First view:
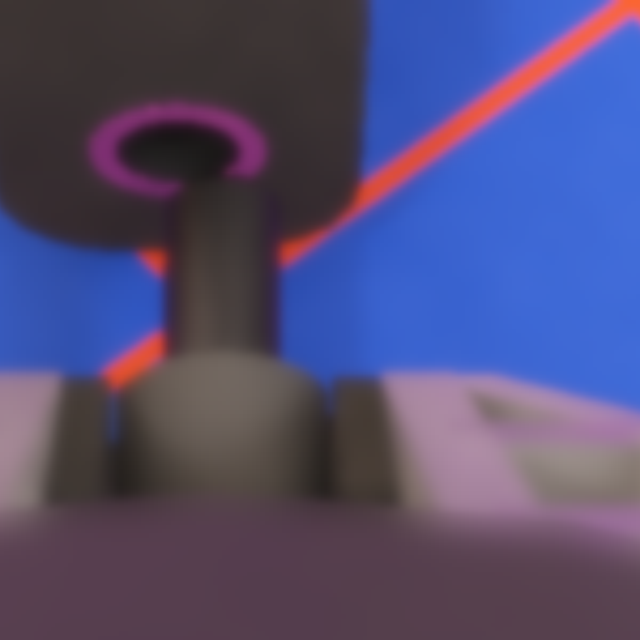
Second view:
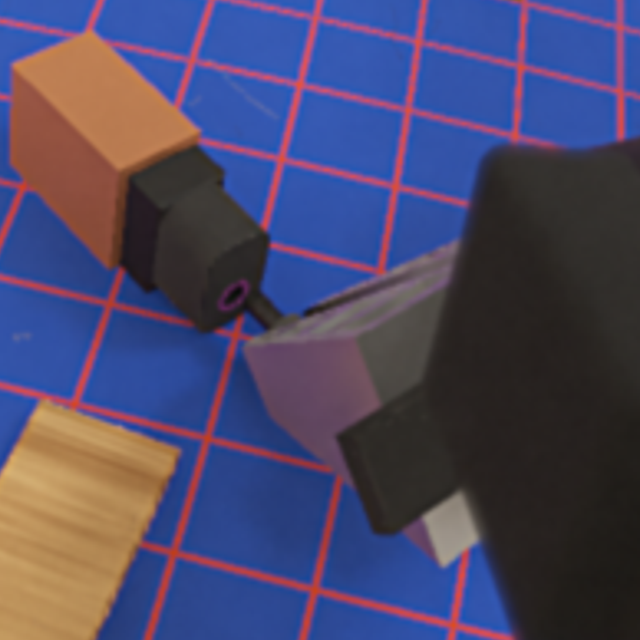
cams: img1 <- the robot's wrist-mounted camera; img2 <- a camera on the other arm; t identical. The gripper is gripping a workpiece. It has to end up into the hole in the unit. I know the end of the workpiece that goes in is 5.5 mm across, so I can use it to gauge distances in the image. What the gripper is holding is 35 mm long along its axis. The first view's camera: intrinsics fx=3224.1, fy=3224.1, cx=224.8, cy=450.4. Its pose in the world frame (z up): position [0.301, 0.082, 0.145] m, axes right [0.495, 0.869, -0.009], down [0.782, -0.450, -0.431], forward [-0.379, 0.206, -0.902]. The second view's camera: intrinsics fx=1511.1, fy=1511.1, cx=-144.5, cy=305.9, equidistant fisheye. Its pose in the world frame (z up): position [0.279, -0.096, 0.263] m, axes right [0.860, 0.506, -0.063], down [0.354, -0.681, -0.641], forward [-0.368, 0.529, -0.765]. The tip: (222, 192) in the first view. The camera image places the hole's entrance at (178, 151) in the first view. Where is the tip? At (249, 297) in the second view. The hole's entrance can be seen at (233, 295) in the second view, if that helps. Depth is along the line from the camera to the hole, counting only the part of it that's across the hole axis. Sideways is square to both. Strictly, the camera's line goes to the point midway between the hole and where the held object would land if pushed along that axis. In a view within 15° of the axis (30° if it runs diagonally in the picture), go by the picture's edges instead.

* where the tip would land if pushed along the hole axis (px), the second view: (241, 288)
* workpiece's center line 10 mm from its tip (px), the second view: (279, 327)
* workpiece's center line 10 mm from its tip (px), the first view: (222, 382)
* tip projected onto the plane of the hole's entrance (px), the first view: (222, 140)
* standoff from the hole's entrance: 3 mm
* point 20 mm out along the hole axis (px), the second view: (291, 356)
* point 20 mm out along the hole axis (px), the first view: (175, 533)
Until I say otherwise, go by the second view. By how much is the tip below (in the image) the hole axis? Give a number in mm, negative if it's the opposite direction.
-2
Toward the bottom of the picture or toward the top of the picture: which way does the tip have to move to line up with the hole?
down
